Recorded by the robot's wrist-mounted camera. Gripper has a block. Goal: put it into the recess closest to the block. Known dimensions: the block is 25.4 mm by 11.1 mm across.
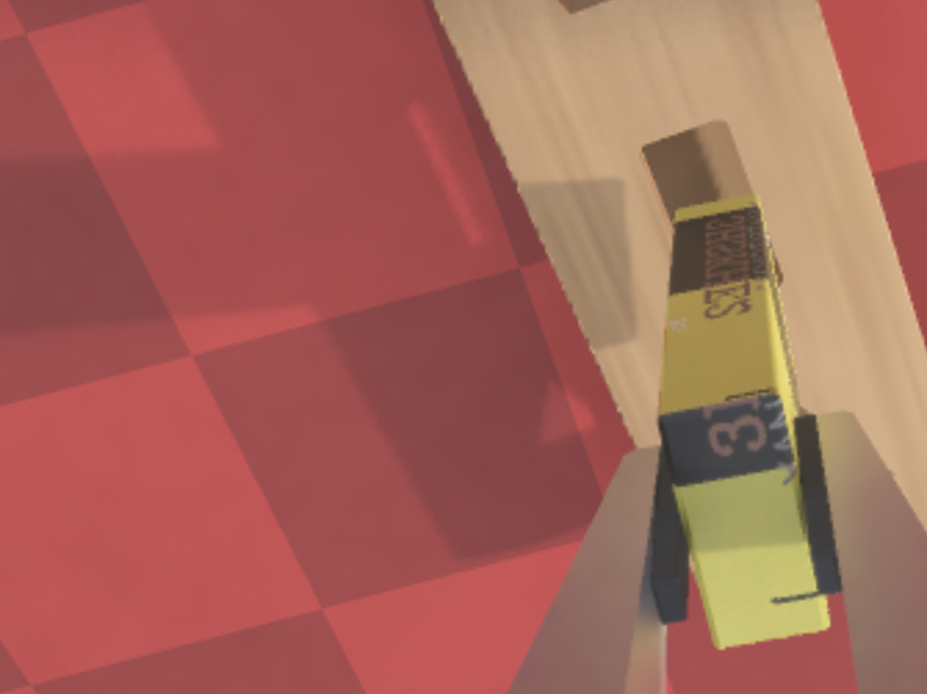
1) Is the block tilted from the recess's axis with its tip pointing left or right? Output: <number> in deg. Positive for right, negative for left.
4
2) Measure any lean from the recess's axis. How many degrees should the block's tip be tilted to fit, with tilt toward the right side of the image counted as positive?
-4°
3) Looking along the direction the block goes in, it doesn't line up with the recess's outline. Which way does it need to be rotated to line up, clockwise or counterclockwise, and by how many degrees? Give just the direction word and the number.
counterclockwise 7
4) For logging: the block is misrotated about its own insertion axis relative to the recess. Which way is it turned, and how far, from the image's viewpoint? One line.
clockwise 7 degrees
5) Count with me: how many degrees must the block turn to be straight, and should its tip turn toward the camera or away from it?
5 degrees, toward the camera.
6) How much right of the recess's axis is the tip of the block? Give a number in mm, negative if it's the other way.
1.0
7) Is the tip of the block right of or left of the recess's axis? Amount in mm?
Right, 1.0 mm
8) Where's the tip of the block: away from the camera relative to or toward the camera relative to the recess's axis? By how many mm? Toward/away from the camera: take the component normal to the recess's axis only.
Away, 5.5 mm
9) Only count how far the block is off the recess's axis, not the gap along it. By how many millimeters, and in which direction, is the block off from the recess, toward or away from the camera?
5.5 mm away from the camera
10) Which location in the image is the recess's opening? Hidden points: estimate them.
(713, 218)
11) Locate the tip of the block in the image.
(735, 288)
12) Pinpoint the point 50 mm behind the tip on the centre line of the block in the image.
(744, 486)
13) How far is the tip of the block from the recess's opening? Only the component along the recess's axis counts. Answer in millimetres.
11.5 mm
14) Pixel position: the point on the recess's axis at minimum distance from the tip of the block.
(720, 253)
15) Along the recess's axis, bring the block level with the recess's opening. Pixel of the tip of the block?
(727, 252)
